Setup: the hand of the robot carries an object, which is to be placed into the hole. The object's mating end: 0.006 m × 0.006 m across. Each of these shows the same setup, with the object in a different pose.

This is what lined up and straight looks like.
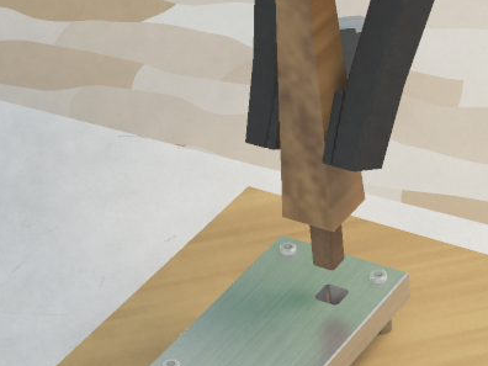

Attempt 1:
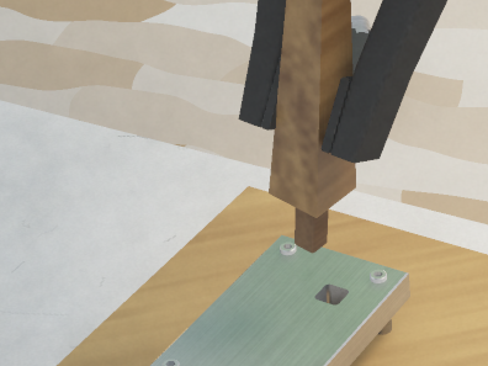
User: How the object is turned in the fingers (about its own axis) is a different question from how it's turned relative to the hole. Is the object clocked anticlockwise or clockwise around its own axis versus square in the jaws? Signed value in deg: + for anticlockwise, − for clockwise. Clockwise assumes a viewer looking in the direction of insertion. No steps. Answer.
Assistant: -7
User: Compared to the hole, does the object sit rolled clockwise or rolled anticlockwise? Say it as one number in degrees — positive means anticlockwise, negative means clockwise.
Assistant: -7
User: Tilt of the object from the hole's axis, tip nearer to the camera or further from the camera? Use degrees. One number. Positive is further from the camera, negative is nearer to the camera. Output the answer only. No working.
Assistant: 4
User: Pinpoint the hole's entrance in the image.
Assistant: [331, 294]
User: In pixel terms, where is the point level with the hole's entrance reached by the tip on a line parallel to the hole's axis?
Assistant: [317, 311]
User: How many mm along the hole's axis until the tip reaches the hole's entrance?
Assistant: 20.4 mm

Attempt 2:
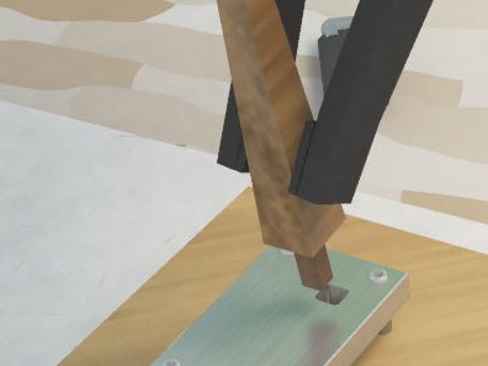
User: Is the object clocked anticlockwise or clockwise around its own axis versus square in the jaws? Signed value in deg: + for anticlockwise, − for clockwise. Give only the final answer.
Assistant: 6
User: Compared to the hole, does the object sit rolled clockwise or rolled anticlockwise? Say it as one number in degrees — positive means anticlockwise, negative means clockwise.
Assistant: -2
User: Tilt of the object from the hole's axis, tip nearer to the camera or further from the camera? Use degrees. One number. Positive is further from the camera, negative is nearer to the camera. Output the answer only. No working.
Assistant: 4
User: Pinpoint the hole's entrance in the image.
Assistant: [331, 294]
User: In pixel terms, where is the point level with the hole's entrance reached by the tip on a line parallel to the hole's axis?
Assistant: [320, 304]
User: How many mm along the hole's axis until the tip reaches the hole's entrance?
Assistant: 7.1 mm

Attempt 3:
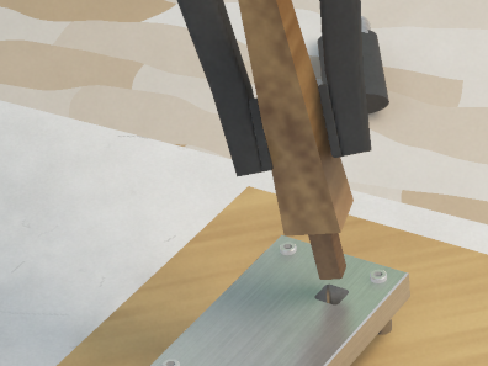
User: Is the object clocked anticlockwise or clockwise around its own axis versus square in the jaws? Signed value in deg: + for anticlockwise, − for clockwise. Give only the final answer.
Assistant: -14
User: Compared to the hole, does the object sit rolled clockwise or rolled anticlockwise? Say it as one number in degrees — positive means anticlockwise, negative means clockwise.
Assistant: 19
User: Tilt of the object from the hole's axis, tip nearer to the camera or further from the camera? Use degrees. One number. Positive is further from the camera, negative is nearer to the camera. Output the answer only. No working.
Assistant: -5
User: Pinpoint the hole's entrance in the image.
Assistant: [331, 294]
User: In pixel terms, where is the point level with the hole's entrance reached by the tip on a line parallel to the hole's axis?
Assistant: [334, 291]
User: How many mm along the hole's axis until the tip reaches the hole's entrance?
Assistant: 5.6 mm

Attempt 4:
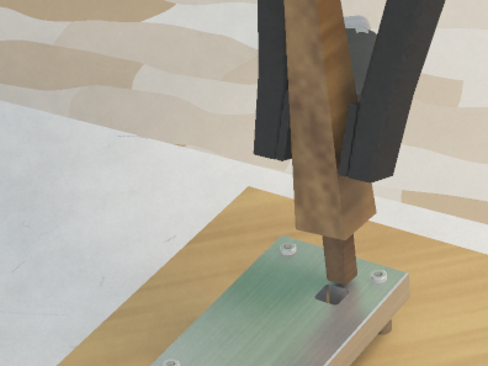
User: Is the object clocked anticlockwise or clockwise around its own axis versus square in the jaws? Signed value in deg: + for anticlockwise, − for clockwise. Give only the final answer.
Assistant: -6
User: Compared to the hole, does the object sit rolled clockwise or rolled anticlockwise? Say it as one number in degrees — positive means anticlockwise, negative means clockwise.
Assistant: 0
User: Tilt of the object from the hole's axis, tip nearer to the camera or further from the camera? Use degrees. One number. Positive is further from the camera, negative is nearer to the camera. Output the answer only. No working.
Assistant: -7
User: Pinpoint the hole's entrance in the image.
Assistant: [331, 294]
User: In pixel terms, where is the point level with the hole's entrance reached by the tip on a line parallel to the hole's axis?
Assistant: [342, 282]
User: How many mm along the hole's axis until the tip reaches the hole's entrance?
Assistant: 1.4 mm

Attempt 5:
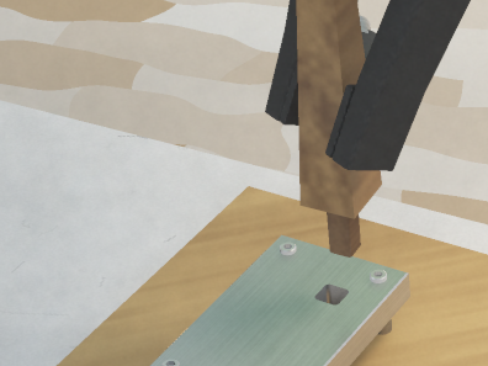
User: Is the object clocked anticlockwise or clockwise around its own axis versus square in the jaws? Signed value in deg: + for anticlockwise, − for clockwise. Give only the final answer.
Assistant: 27
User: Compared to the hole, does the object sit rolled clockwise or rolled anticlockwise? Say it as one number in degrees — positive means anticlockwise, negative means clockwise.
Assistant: 4
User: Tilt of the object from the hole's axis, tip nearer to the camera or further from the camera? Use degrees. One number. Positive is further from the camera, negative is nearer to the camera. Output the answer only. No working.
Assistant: 1
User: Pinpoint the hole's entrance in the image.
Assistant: [331, 294]
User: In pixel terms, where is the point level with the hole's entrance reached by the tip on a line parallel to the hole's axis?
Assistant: [349, 298]
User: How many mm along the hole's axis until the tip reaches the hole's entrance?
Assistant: 15.1 mm

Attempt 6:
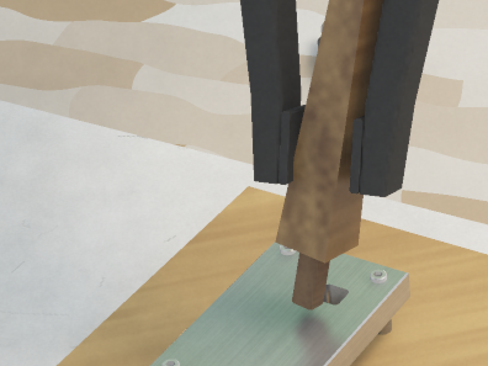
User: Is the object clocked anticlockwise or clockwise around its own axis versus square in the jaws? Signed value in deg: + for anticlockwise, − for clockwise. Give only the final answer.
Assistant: -13
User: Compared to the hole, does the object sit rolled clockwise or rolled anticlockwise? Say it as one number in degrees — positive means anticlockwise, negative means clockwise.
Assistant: -2
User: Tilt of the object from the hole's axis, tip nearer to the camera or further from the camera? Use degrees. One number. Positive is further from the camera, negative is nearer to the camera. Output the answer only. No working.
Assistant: -11
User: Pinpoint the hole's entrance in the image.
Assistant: [331, 294]
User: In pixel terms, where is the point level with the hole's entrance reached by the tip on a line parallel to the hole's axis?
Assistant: [308, 313]
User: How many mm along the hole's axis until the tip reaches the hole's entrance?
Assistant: 3.4 mm
